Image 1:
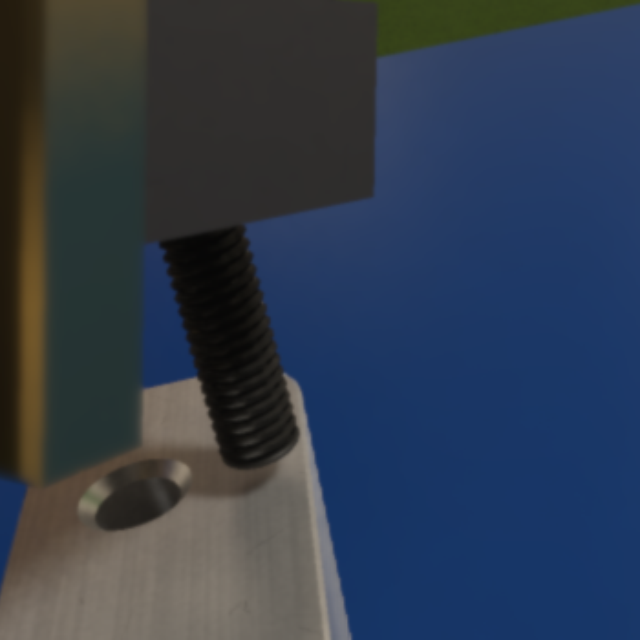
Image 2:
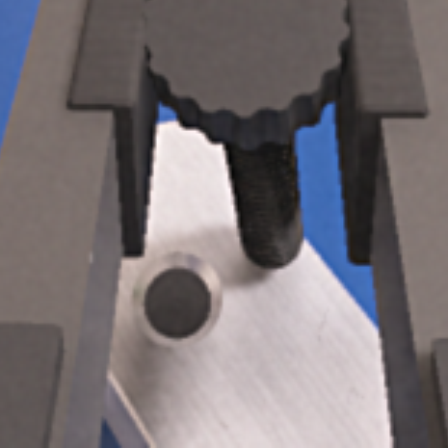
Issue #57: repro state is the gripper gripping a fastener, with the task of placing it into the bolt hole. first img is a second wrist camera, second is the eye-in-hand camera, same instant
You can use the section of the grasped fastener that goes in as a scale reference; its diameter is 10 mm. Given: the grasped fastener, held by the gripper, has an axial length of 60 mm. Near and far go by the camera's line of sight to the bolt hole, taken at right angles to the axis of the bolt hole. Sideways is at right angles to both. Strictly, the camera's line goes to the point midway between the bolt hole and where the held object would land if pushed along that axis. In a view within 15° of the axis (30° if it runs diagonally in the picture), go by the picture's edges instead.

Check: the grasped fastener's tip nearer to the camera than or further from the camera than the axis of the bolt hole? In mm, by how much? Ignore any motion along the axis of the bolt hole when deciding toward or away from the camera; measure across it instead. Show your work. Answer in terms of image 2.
Image 2: lower end at (271, 238), bolt hole at (177, 298)
Image 1: lower end at (261, 447), bolt hole at (135, 493)
Let g be the gap along the axis, d the offset away from image 2's camera, and s the offset to the right in image 2
s ≈ 14.6 mm
In image 2 it looks 6.3 mm out along the axis: 0.33 g + 0.94 d - 0.11 s = 6.3
In image 1 it looks 0.0 mm out along the axis: 0.84 g + 0.37 d - 0.4 s = 0.0
Solving: g = 3.8 mm, d = 7.1 mm
=> Further, 7.1 mm

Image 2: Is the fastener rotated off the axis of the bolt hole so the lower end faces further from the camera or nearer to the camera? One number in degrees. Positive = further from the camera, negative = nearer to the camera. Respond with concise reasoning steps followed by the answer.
If it were straight, the fastener would be seen about 22° from end-on
It's seen about 23° from end-on
Its top leans 23 - 22 = 1° further from the camera, so its lower end points nearer to the camera
=> -1

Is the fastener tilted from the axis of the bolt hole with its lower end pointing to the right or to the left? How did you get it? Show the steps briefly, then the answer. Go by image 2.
Lower end at (271, 238)
50 mm back along its center line: (249, 65)
If it were straight, that would be at (279, 68)
The difference has a component of 29.4 px to the left
At about 8.3 px/mm, that's 29.4 / 8.3 = 3.5 mm
Its top leans asin(3.5 / 50) = 4° that way, so its lower end points to the right
=> Right
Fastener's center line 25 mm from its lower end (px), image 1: (211, 266)
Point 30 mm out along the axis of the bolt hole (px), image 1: (79, 279)
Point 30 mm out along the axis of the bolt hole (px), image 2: (167, 213)
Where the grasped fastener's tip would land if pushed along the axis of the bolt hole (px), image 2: (271, 248)
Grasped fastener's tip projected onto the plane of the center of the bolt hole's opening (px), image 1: (267, 473)
